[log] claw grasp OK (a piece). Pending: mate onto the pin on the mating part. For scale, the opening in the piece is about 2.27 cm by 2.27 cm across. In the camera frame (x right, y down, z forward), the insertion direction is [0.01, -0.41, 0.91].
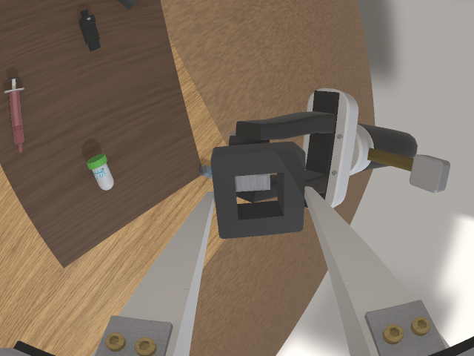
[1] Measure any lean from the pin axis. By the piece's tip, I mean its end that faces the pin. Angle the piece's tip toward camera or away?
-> toward
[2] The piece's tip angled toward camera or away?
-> away
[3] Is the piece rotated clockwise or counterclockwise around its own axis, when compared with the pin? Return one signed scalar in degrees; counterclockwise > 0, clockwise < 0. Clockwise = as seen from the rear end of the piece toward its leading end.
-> 0
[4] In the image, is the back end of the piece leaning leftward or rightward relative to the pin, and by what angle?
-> Rightward, 3°
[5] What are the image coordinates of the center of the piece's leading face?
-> (256, 183)
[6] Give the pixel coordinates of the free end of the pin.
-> (251, 175)
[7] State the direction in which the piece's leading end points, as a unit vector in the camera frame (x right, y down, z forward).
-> [-0.04, -0.34, 0.94]
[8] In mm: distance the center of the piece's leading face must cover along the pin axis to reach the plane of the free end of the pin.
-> 10.5 mm
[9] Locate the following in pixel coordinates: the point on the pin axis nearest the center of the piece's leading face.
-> (252, 183)
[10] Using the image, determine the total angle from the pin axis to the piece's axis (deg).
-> 5°
